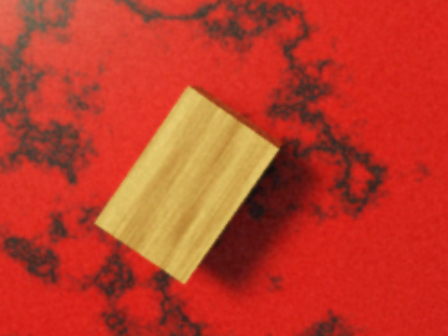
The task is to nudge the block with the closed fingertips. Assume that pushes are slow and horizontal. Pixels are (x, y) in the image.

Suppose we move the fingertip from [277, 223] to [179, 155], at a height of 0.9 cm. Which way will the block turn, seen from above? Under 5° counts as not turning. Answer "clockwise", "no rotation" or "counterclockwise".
counterclockwise
